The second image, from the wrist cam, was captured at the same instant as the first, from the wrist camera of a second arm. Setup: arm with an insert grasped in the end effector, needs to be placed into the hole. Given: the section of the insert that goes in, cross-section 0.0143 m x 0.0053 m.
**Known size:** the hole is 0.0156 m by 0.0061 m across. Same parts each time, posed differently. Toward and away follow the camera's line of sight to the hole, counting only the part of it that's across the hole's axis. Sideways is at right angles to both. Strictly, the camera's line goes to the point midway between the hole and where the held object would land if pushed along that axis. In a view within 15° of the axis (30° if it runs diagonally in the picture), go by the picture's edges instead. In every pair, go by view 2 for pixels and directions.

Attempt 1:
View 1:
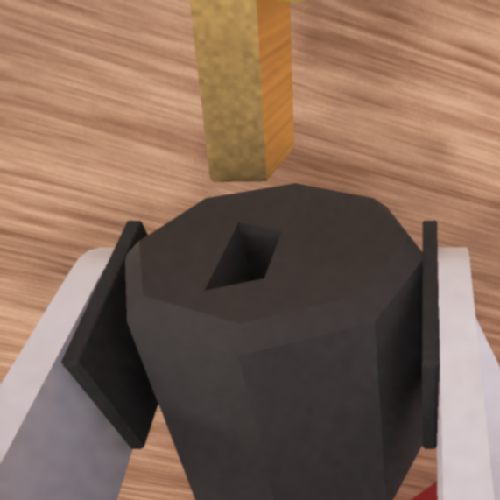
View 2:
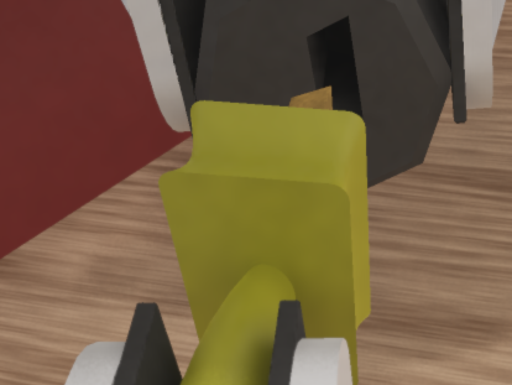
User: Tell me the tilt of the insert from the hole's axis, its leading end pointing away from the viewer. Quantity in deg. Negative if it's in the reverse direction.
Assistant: -3
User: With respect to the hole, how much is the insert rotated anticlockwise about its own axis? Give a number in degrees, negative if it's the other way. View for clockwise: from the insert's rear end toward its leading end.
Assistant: -6
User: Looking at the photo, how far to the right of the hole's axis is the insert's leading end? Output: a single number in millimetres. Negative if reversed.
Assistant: -1.7

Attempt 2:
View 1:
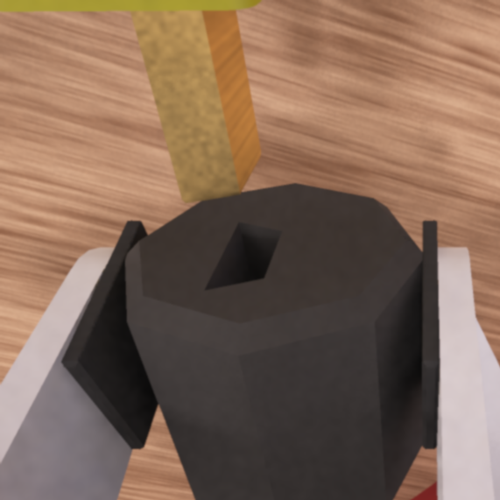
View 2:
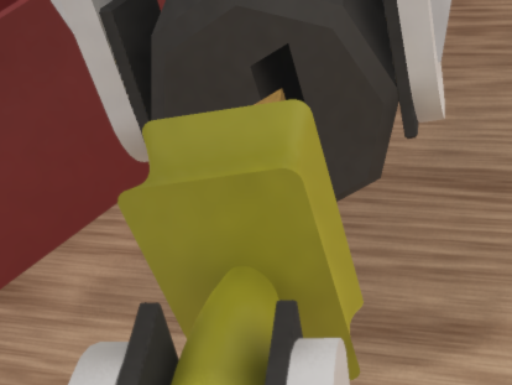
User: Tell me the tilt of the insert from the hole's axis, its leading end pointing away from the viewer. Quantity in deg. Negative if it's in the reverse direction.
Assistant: 0
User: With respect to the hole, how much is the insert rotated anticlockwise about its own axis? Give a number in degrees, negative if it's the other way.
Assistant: 0
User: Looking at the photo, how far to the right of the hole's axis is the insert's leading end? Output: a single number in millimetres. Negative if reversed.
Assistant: 0.4

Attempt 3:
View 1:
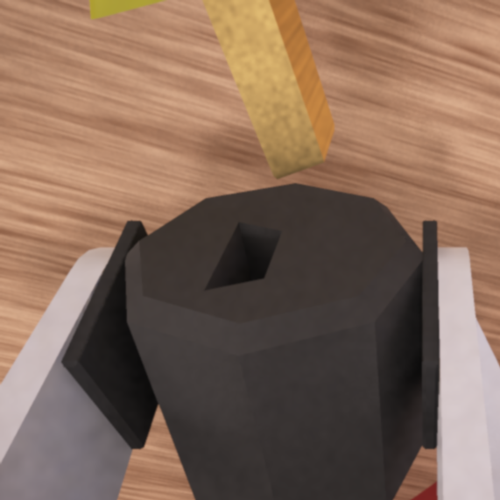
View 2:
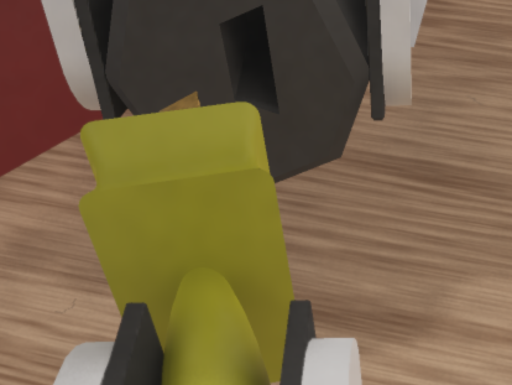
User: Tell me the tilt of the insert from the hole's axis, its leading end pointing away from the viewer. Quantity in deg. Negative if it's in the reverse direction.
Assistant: 5
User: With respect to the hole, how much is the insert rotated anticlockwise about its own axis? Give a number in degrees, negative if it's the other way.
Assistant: 0
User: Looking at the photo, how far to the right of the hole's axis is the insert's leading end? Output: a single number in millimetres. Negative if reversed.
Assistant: -5.2

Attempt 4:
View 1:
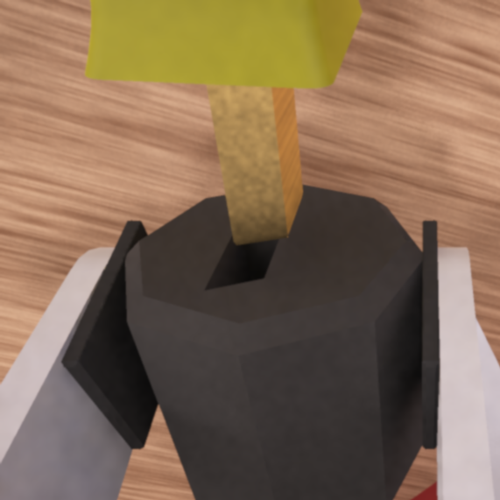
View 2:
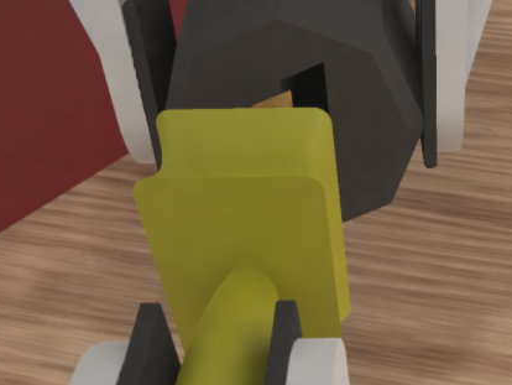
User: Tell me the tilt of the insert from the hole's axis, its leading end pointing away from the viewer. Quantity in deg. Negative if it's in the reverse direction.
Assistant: -1
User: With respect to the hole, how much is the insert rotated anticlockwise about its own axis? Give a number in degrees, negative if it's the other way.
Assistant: 0
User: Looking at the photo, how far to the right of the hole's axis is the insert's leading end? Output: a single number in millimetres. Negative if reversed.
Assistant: -3.7

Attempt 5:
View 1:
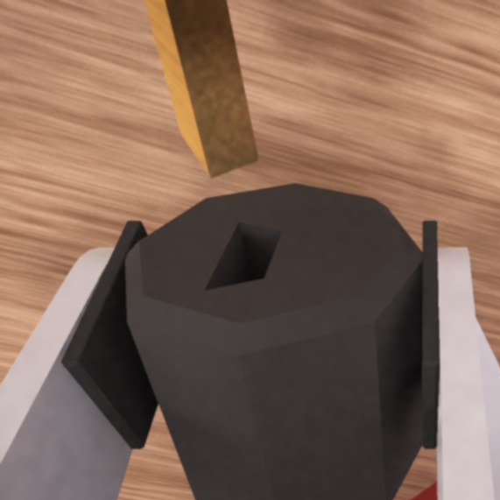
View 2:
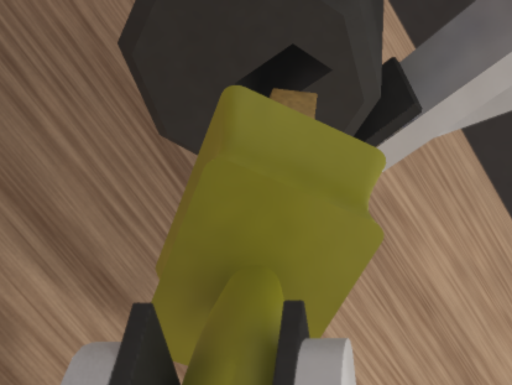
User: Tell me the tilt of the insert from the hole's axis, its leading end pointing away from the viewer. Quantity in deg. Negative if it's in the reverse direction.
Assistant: -2
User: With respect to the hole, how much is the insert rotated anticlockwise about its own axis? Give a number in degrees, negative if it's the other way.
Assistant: 29
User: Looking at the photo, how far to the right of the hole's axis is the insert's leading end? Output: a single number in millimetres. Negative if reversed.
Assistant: 1.2

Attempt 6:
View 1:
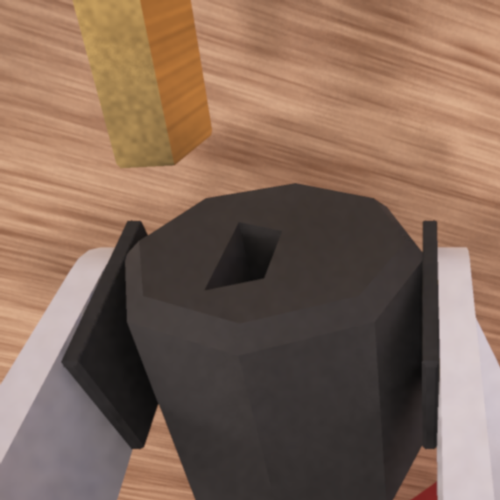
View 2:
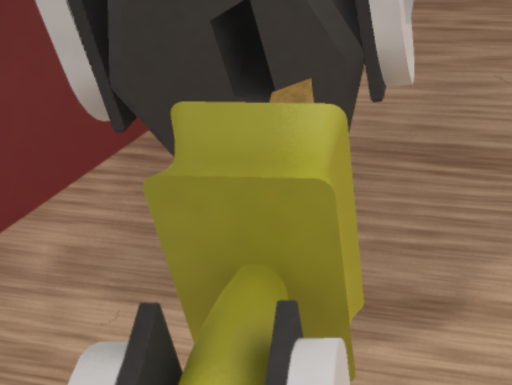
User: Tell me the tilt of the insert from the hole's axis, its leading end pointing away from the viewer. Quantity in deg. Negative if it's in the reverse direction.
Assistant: -2
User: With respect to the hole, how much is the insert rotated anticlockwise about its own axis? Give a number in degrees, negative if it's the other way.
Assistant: -7
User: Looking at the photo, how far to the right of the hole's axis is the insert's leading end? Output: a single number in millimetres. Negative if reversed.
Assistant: 8.9
